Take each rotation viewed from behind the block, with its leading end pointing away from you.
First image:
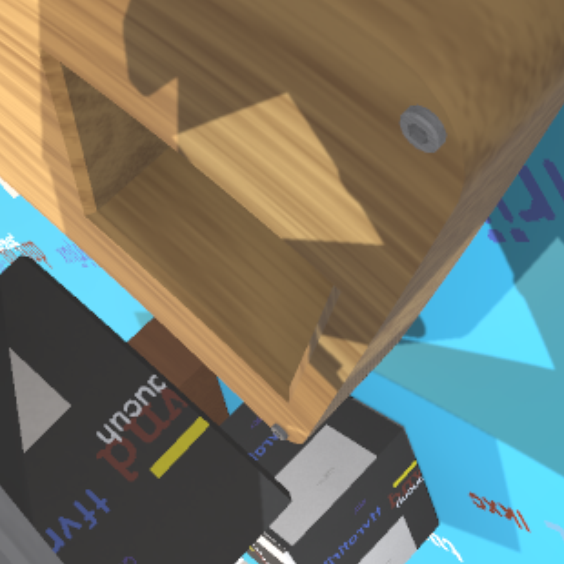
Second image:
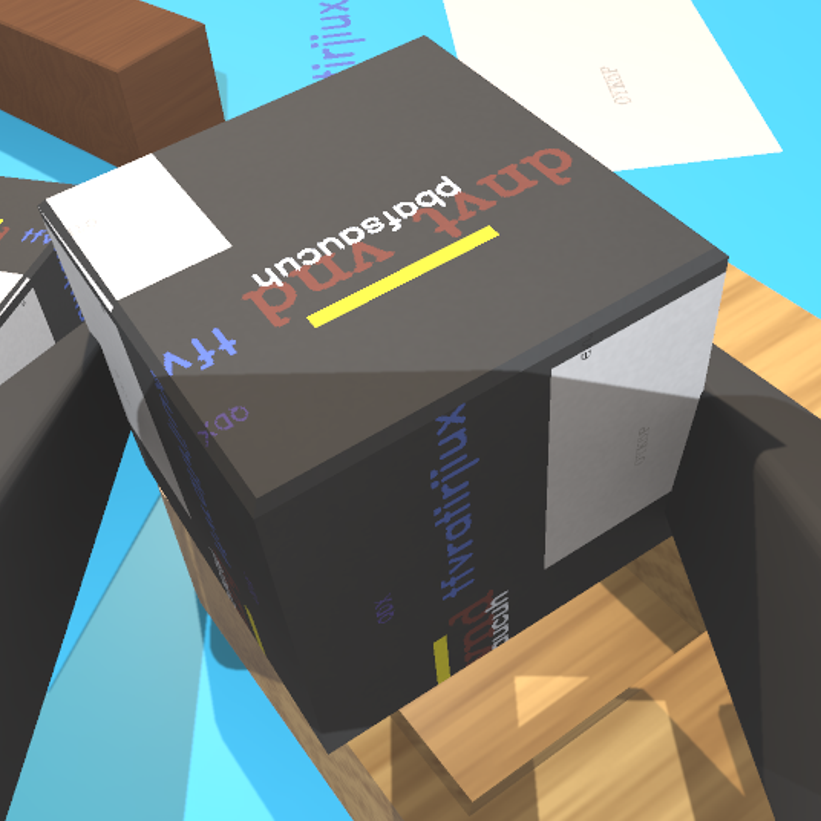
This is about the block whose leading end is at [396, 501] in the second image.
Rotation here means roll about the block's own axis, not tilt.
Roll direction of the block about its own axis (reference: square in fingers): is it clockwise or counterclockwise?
counterclockwise
